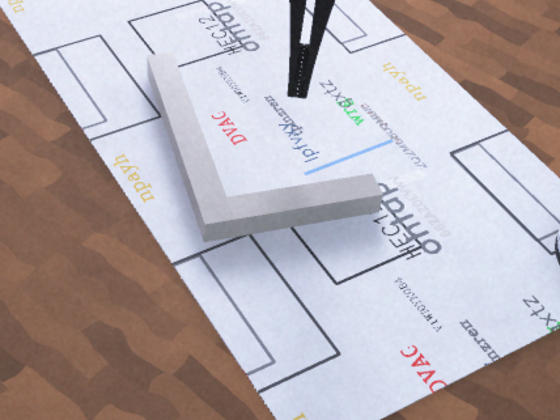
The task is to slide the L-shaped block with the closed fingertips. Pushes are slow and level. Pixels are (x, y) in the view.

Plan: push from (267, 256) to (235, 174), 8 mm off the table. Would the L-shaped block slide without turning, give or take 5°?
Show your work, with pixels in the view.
In the view, it goes mostly up.
The center of mass is at (229, 163).
The push's line passes through the center of mass.
Pushing up, through the center of mass, slides it with almost no turn.
Answer: Yes
